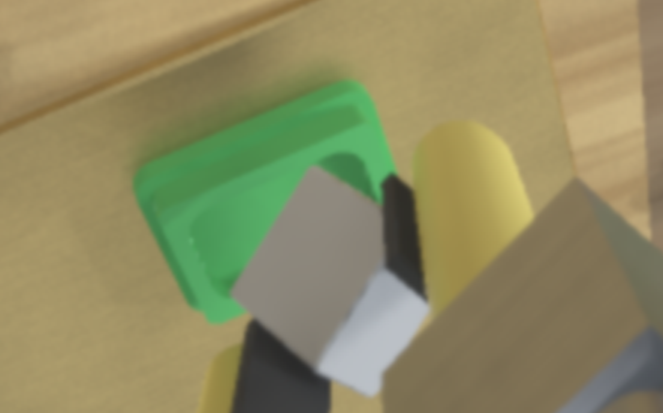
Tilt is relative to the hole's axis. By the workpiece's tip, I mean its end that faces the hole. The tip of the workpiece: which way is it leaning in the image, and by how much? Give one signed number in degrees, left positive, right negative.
17°
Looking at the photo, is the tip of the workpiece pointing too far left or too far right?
It's pointing too far left.
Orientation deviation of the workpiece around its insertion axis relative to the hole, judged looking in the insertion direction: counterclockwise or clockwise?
counterclockwise
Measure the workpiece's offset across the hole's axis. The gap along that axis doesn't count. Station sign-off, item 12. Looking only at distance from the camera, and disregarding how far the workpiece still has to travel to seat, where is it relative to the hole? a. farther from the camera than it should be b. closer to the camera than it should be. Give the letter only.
b
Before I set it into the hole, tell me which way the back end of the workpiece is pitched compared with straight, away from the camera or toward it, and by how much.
Toward the camera by 4°
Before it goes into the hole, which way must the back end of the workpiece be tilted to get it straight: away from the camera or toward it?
The back end must be tilted 4° away from the camera.
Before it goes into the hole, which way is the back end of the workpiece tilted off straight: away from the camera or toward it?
The back end is tilted 4° toward the camera.
